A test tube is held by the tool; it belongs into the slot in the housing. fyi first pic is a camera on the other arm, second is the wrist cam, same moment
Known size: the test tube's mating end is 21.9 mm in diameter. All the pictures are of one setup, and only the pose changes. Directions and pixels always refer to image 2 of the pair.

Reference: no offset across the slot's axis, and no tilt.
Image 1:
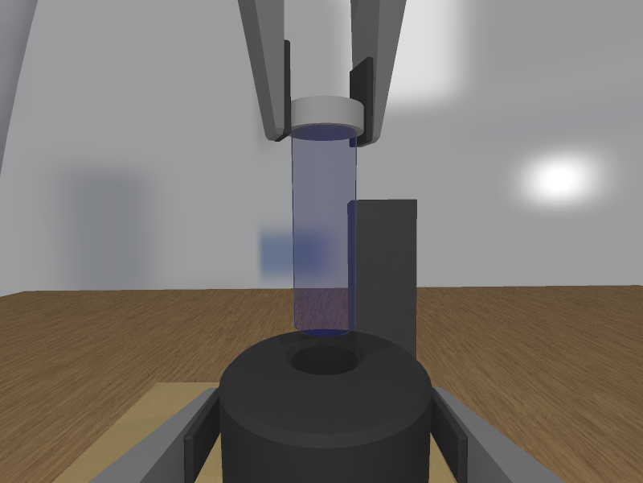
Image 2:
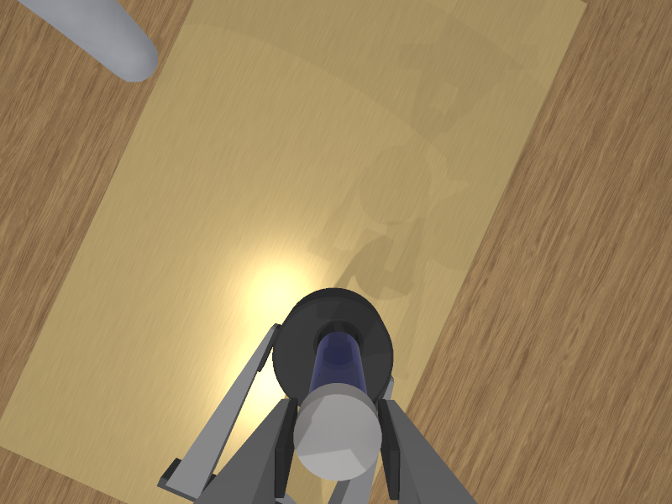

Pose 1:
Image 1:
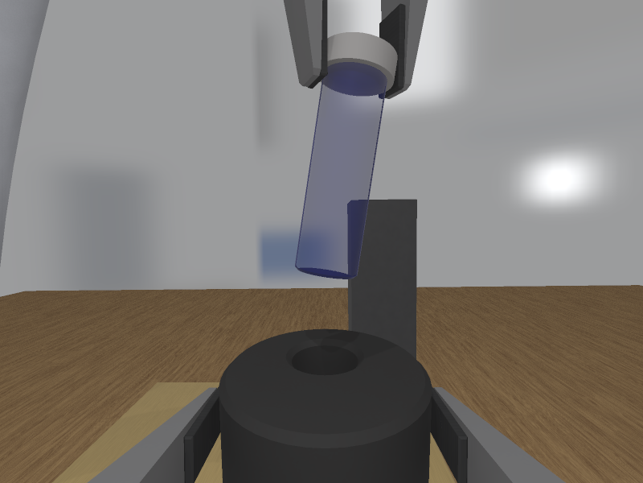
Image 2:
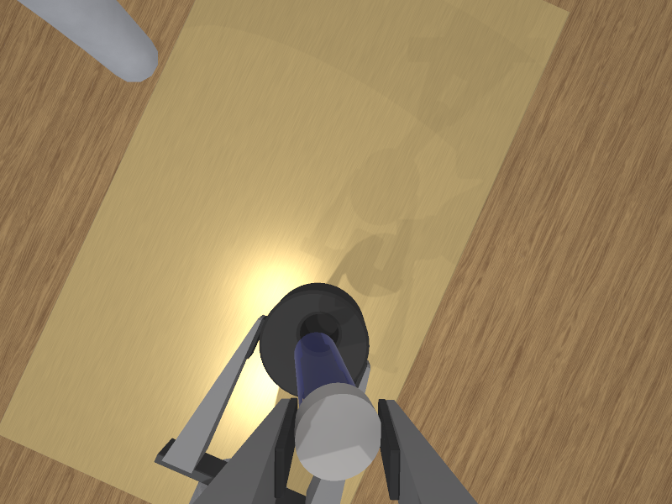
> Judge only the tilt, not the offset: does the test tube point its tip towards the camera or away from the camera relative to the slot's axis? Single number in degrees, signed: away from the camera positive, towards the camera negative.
2
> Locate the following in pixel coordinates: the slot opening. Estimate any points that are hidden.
(319, 334)
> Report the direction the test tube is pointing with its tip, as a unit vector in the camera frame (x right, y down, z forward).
[-0.16, -0.03, 0.99]
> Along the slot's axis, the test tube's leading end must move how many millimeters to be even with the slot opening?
30.0 mm

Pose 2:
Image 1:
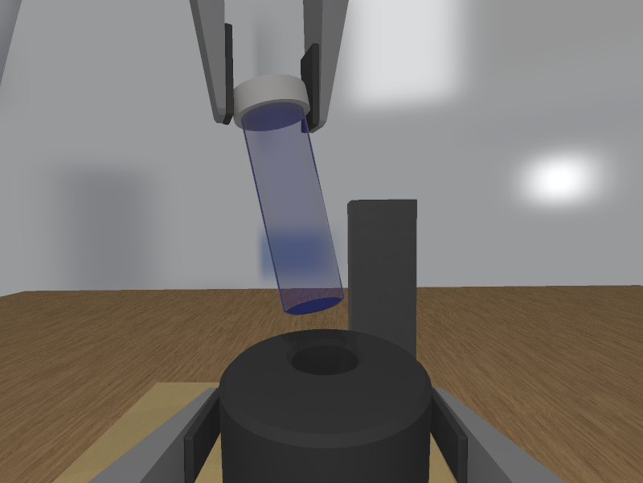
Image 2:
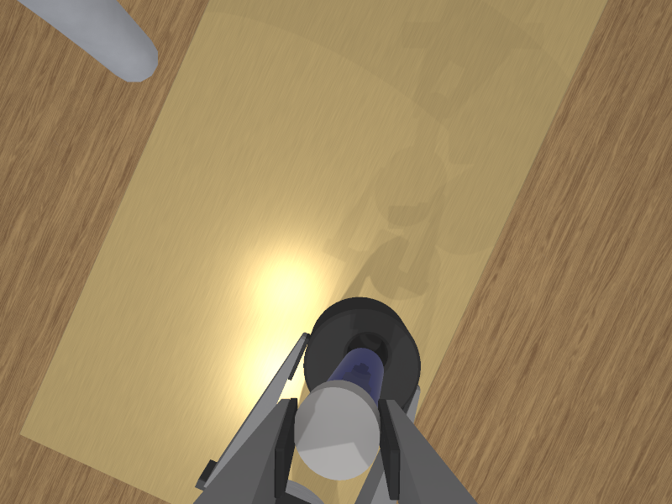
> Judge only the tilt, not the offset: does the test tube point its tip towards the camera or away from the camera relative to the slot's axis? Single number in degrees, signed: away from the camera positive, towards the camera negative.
10
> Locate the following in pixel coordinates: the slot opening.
(367, 355)
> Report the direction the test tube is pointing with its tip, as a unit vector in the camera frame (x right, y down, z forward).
[0.18, 0.10, 0.98]
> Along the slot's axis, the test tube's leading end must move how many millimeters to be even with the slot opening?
18.6 mm
